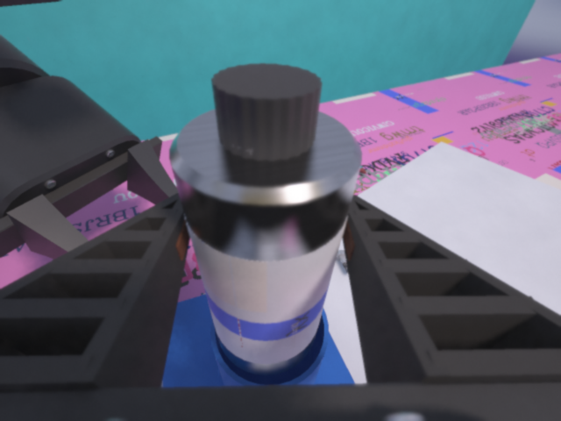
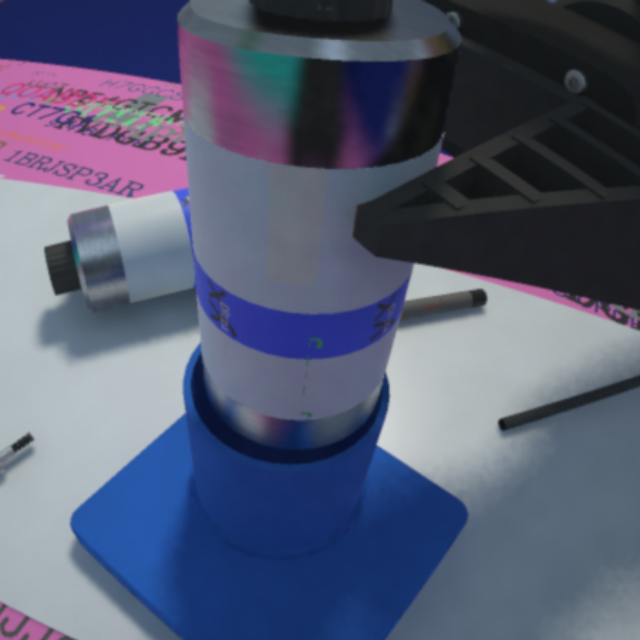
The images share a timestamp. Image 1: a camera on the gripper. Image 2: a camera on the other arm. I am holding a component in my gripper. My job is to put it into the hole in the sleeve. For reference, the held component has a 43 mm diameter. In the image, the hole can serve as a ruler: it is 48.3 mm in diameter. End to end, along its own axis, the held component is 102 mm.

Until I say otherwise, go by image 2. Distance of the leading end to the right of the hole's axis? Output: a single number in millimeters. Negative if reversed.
1
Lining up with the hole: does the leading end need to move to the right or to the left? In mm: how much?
1 mm left
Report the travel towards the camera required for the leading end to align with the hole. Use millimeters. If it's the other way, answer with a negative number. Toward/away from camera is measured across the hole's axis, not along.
-1
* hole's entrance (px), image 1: x=270, y=323
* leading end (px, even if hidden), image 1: x=267, y=322
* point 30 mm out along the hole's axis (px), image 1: x=270, y=286
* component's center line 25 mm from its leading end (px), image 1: x=267, y=291
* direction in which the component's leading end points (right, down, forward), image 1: [-0.03, 0.74, 0.67]
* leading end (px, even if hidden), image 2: x=292, y=380
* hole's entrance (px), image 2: x=287, y=381
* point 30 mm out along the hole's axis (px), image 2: x=294, y=292
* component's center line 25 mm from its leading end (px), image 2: x=298, y=306
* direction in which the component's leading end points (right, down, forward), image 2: [0.01, 0.62, 0.78]
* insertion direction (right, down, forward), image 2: [0.00, 0.63, 0.78]
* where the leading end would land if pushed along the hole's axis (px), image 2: x=291, y=384
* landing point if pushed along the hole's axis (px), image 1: x=267, y=324
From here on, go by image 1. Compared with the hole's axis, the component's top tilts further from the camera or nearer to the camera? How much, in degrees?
0.1 deg further
